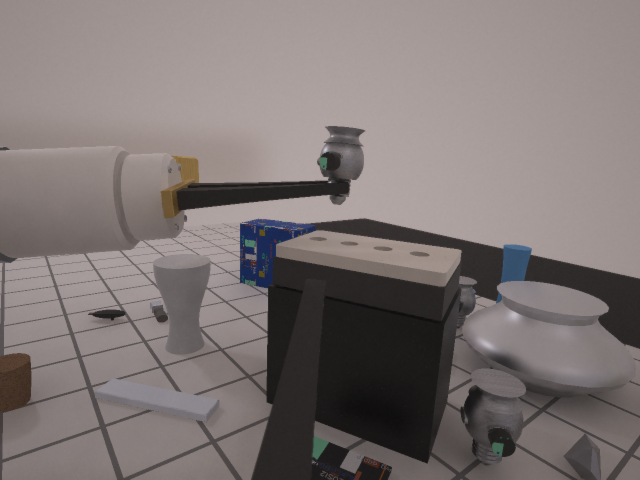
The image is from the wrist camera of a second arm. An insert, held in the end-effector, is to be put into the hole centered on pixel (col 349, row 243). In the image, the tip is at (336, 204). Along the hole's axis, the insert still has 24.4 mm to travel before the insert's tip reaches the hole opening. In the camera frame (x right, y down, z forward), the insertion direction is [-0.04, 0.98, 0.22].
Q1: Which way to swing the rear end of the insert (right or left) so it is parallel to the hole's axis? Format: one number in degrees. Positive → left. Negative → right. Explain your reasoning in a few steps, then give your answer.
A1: Tip at (336, 204)
50 mm back along its center line: (344, 134)
If it were straight, that would be at (340, 133)
The difference has a component of 3.9 px right
At about 1.41 px/mm, that's 3.9 / 1.41 = 2.8 mm
Its rear end leans asin(2.8 / 50) = 3° that way, so its tip points left
Answer: 3
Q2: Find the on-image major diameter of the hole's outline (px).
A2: 18 px
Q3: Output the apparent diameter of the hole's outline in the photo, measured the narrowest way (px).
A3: 4 px
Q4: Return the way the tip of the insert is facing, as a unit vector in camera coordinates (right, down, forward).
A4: [-0.10, 0.98, 0.17]
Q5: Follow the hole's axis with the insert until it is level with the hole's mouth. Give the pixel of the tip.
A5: (335, 236)
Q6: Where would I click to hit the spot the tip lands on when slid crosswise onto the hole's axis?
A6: (351, 208)
